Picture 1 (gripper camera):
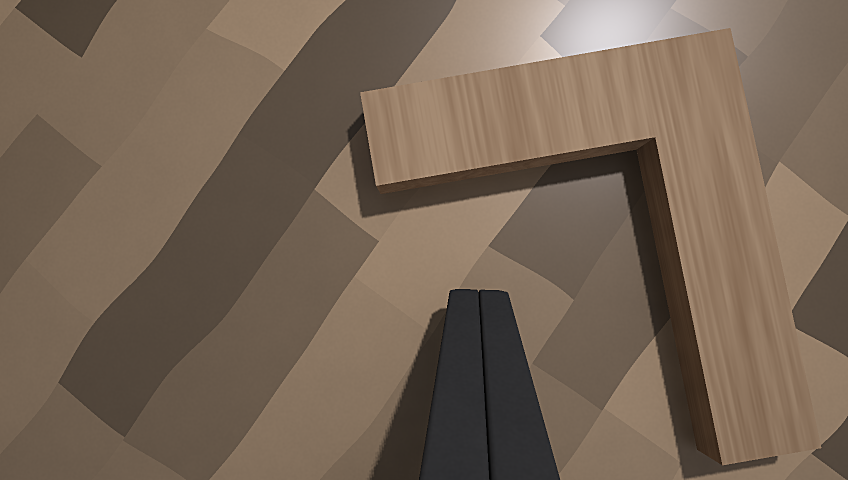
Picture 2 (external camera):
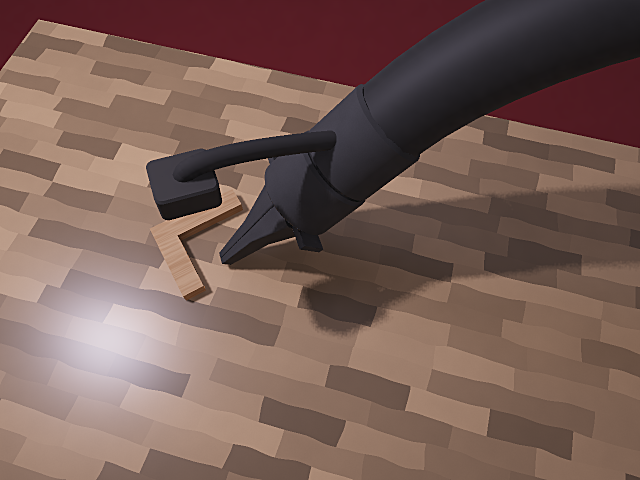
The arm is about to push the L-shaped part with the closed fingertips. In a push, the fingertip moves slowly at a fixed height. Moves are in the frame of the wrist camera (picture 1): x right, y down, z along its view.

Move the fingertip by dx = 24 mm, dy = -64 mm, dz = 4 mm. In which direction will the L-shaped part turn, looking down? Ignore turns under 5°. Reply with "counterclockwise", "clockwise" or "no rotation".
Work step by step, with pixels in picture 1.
The push goes from (477, 302) to (583, 14).
In picture 1, it goes mostly up.
The center of mass is at (628, 193).
The push's line passes left of the center of mass.
Pushing up, left of the center of mass, turns it clockwise.
Answer: clockwise
